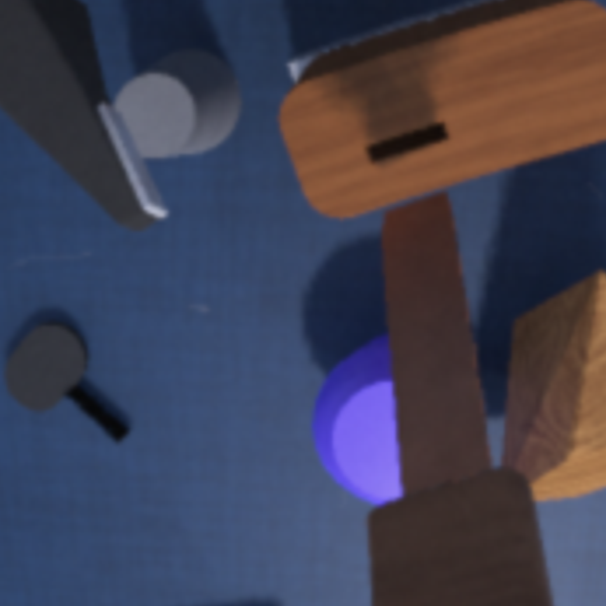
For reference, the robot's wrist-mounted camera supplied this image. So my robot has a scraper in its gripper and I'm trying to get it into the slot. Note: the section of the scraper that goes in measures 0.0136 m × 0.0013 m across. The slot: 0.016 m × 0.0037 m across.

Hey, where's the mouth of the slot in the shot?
(407, 142)
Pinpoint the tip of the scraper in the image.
(415, 202)
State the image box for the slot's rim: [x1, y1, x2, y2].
[365, 121, 449, 163]
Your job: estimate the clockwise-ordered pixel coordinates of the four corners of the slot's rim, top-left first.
(365, 146), (443, 121), (449, 138), (370, 163)
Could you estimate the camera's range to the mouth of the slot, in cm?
20.3 cm
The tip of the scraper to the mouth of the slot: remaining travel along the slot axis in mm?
Unclear from nearly end-on: about 5 to 26 mm. A look from the side would help.
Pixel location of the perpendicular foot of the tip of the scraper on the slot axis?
(407, 154)
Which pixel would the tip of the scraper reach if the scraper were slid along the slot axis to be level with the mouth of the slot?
(414, 188)
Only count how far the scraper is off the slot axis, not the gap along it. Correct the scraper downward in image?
No
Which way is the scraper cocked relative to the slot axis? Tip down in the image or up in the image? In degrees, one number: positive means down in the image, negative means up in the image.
-20
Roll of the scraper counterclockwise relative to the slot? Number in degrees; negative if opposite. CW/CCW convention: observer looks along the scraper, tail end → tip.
4
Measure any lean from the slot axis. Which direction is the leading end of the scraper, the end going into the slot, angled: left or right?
left
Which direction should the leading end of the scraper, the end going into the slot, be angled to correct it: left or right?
right
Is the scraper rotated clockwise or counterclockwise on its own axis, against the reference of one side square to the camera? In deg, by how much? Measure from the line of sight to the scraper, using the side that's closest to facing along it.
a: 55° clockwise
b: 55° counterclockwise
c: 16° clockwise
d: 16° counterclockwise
d
